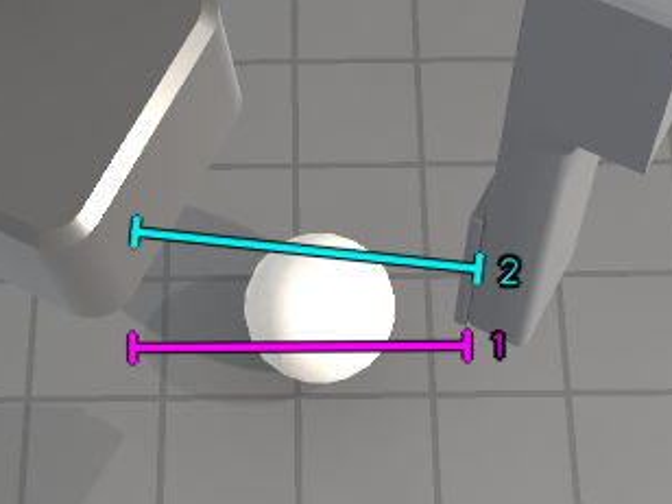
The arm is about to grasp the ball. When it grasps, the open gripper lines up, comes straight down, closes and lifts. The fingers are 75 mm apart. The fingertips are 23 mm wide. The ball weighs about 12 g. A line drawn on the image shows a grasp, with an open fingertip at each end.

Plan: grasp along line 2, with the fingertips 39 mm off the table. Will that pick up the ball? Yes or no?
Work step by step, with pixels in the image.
Open fingertips: [135, 231] and [478, 268]
Way in: clear.
Between the pads: nothing. They close 5 mm short of it.
Answer: No
